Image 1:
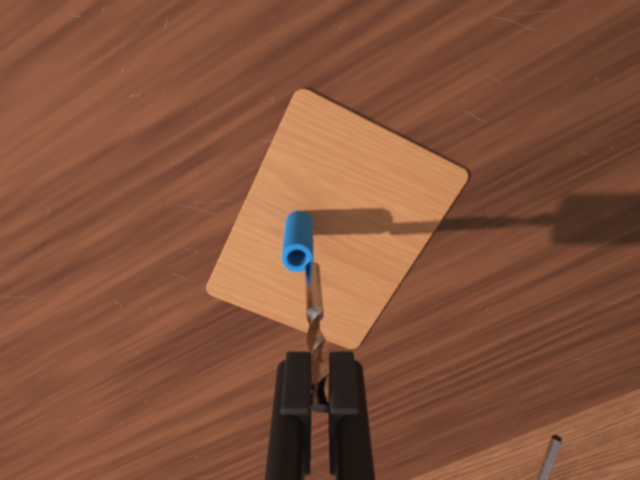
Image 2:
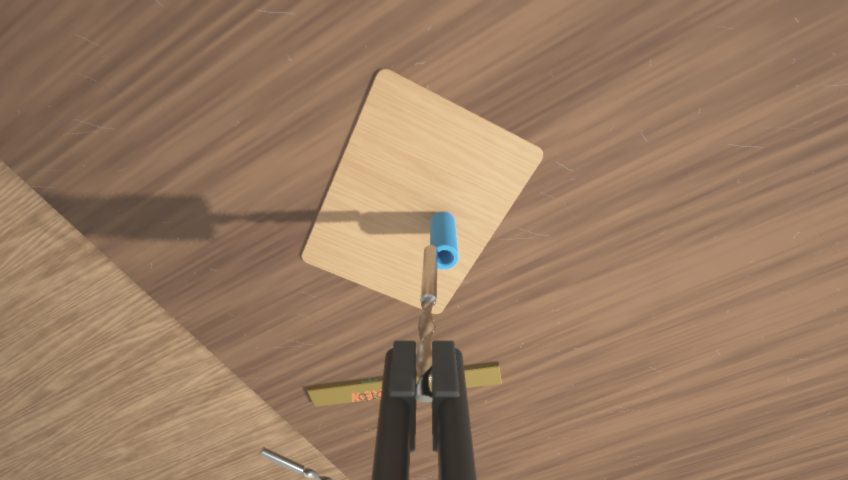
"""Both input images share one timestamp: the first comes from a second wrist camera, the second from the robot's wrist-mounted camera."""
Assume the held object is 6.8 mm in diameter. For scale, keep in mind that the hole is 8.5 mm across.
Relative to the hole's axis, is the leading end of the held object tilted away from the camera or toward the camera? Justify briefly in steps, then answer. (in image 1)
If it were straight, the held object would be seen about 29° from end-on
It's seen about 27° from end-on
Its back end leans 29 - 27 = 2° toward the camera, so its leading end points away from the camera
=> Away

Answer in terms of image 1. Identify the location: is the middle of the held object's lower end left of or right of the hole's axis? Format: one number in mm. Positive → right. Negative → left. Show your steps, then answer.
Leading end at (312, 267), hole at (297, 258)
Gap along the axis ≈ 0.3 mm
Pushed straight in, it lands at (312, 267)
Its miss has a component of 15.1 px right
Scale that way ≈ 2.26 px/mm
Offset = 15.1 / 2.26 = 6.7 mm
=> 6.7

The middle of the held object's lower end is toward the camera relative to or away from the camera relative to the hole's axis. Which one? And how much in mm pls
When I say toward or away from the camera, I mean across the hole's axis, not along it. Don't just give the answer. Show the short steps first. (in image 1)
Image 1: leading end at (312, 267), hole at (297, 258)
Image 2: leading end at (430, 250), hole at (444, 258)
Let g be the gap along the axis, d the offset away from image 1's camera, and s the offset to the right in image 1
s ≈ 6.7 mm
In image 1 it looks 3.7 mm out along the axis: 0.47 g + 0.88 d - 0.03 s = 3.7
In image 2 it looks -4.0 mm out along the axis: 0.53 g - 0.85 d - 0.08 s = -4.0
Solving: g = 0.3 mm, d = 4.3 mm
=> Away, 4.3 mm

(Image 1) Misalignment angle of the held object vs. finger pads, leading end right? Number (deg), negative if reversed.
-2
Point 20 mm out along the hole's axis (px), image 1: (296, 282)
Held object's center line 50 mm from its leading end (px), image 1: (316, 333)
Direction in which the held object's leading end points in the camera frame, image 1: [-0.04, -0.41, 0.91]
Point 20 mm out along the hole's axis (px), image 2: (445, 281)
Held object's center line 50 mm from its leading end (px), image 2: (427, 320)
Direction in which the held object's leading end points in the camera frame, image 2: [0.04, -0.52, 0.85]
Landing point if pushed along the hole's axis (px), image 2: (430, 250)
